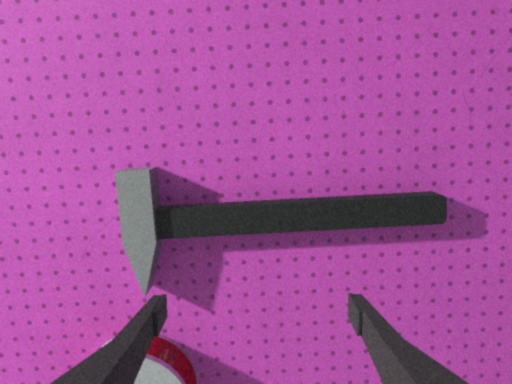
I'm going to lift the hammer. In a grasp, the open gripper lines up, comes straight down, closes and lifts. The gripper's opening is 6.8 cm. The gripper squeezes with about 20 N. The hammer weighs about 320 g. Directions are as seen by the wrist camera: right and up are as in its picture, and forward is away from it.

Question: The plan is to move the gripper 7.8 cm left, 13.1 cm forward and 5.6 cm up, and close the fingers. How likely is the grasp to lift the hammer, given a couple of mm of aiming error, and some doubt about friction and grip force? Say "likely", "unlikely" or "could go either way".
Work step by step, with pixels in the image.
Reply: Open fingertips: [95, 172] and [193, 172]
Their height above the table: 1.0 cm
Way in: clear.
The fingers overlap it by 1.3 cm from their tips.
Width at the pads: 2.2 cm
Once gripped, the pads press on it head-on.
Weight: about 320 g
Center of mass: [162, 219], 3.7 cm horizontally from the middle of where it's gripped
The pads can hold that.
Answer: likely

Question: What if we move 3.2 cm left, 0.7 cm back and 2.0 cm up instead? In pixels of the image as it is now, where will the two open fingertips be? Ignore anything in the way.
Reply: [74, 255] and [263, 254]

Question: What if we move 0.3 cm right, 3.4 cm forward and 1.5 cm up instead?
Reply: [190, 252] and [338, 251]

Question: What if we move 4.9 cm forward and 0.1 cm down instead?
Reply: [188, 280] and [325, 280]

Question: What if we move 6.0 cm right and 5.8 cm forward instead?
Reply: [307, 274] and [438, 273]

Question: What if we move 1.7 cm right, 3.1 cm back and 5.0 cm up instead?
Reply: [202, 166] and [426, 165]

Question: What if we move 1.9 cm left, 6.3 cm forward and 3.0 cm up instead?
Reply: [157, 216] and [285, 215]

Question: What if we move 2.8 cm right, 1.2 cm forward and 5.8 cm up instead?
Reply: [242, 154] and [409, 153]

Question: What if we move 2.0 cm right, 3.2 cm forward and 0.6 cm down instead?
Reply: [225, 299] and [375, 298]
